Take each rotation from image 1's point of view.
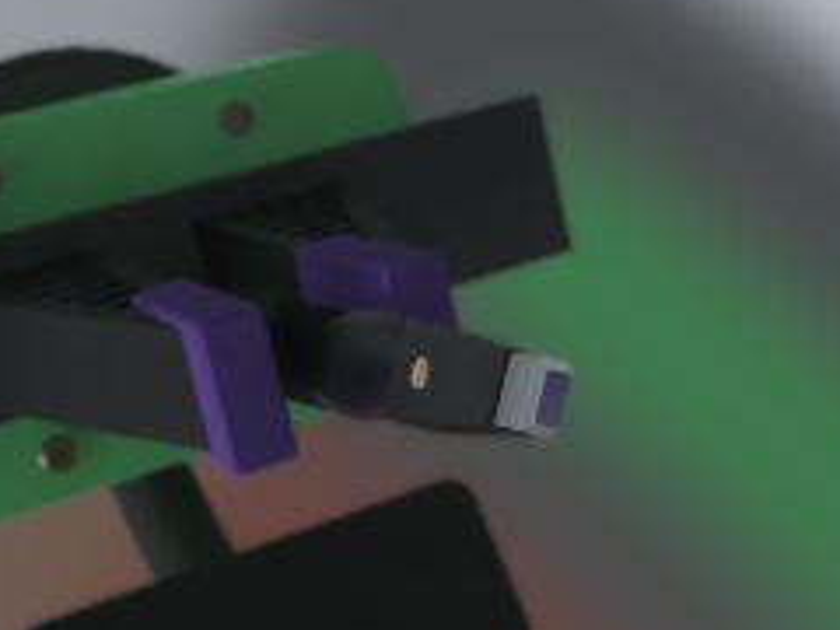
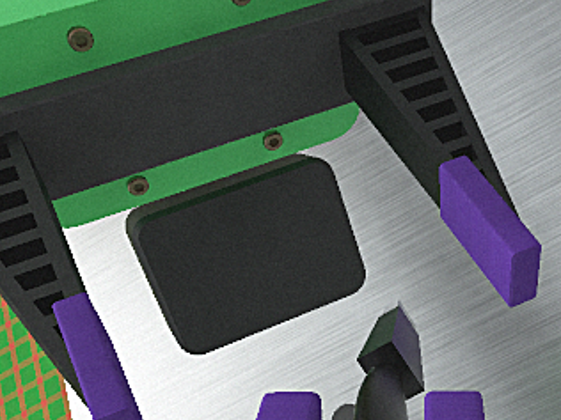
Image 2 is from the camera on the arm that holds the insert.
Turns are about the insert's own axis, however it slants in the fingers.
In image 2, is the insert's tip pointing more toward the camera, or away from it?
Away
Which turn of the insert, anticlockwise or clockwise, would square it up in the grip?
Anticlockwise
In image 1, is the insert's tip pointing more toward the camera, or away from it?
Toward
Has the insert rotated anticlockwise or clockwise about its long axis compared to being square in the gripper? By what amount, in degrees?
Clockwise, 31 degrees
